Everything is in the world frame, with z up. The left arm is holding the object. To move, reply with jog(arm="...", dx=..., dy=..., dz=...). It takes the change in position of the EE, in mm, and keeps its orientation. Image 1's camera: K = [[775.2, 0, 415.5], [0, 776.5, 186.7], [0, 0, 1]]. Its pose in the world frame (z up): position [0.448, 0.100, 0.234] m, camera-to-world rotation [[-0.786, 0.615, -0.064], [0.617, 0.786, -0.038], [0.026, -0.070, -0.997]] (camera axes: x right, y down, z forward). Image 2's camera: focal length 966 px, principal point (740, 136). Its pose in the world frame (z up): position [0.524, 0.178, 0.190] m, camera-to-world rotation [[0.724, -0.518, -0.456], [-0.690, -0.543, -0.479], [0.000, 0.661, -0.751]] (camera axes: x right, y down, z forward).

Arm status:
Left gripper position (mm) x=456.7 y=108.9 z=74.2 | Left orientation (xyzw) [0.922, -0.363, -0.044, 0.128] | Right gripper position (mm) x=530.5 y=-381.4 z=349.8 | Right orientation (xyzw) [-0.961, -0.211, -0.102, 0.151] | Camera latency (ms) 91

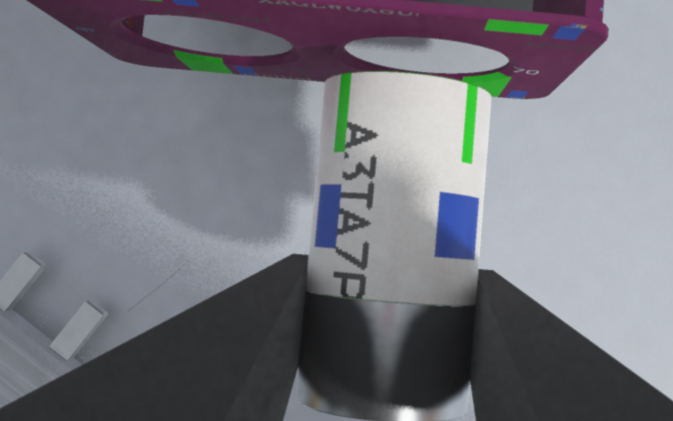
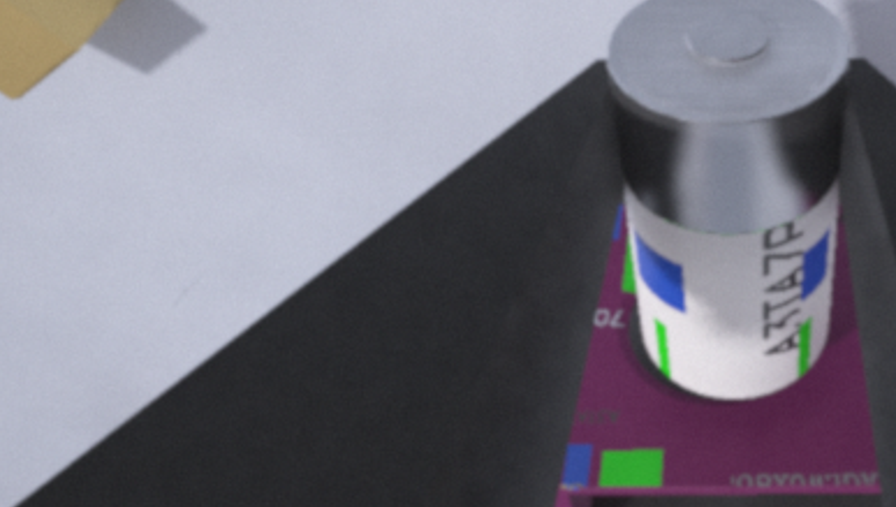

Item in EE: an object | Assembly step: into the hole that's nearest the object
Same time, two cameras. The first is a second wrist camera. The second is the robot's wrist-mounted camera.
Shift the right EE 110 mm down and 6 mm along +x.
jog(arm="right", dx=6.0, dy=0.0, dz=-110.0)
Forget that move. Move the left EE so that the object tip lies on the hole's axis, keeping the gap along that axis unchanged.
jog(arm="left", dx=-2.3, dy=2.2, dz=-6.2)
